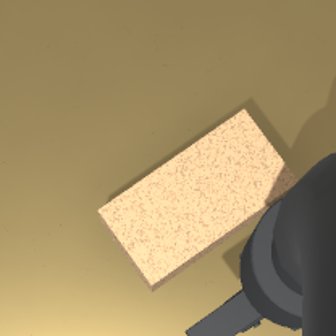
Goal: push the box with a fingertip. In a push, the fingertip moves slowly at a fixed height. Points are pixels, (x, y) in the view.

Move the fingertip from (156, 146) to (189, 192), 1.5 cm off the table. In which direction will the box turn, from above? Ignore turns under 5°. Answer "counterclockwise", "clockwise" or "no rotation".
no rotation
